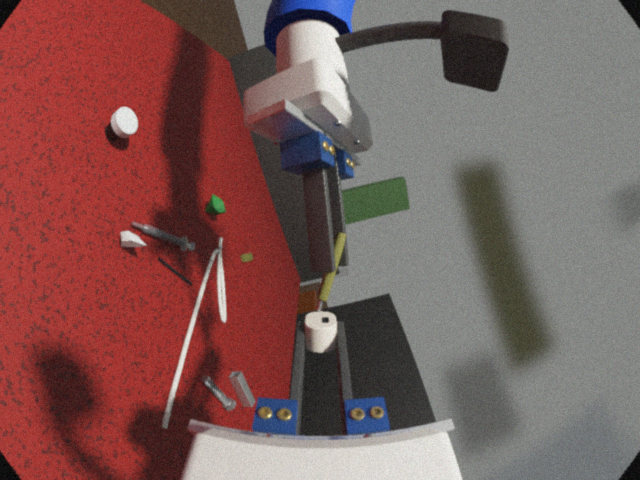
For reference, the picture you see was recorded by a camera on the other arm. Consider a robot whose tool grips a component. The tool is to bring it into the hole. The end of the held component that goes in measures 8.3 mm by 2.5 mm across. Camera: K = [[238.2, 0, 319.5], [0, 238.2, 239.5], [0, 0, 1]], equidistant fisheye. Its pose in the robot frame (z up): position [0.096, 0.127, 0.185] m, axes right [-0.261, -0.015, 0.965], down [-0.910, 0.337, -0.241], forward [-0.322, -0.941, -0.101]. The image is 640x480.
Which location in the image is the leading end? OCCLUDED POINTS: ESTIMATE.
(318,309)
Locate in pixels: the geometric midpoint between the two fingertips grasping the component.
(331,268)
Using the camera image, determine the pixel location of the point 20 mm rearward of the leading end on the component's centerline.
(327,278)
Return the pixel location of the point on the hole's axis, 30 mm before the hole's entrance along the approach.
(324,272)
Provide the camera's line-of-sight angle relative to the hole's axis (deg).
68
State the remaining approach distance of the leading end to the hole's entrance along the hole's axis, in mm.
7 mm
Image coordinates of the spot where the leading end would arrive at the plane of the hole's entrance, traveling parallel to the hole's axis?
(318,319)
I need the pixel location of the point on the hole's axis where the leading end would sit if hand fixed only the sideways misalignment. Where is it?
(325,310)
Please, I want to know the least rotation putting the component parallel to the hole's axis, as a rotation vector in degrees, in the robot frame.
[3, 17, 10]
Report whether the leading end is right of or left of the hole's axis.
left
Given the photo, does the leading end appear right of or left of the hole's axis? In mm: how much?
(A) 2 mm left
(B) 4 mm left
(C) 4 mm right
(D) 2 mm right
B
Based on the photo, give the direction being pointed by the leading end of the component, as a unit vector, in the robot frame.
[-0.76, 0.42, -0.50]
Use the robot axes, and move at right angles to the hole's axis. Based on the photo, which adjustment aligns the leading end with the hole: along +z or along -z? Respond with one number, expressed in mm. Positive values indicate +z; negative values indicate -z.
4
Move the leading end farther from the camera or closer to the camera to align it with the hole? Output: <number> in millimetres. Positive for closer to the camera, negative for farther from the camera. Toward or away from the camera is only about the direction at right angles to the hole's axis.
1
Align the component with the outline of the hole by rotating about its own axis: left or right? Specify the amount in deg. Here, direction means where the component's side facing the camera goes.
Unclear from this view: somewhere between 17° left and 18° right. A closer look or another angle would help.
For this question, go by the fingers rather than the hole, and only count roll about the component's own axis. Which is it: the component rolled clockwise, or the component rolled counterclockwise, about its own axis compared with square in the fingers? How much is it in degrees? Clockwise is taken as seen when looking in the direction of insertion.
Can't tell exactly from this view: somewhere between 13° counterclockwise and 48° counterclockwise. I'd look again from closer, or from another side.
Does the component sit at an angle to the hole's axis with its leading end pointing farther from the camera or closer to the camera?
closer
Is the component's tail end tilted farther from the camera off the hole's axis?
yes
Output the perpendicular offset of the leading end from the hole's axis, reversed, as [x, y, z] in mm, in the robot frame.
[-0.8, 1.0, 4.3]
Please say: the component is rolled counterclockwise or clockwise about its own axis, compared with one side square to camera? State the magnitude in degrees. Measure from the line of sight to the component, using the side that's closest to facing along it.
Hard to tell from this view: somewhere between 8° clockwise and 26° counterclockwise. A closer look or another angle would help.
